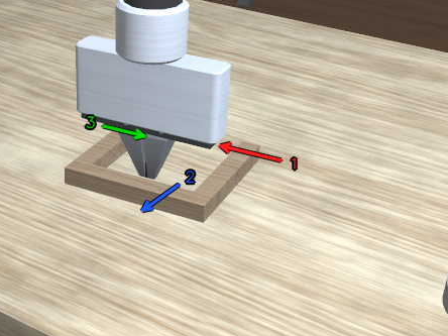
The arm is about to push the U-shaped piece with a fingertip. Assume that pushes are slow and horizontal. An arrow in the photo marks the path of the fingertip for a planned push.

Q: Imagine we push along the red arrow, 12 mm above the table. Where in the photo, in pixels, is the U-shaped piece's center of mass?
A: (157, 171)

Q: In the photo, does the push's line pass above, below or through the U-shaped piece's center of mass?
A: Above it

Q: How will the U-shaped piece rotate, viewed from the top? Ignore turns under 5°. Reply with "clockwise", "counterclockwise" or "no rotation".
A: counterclockwise
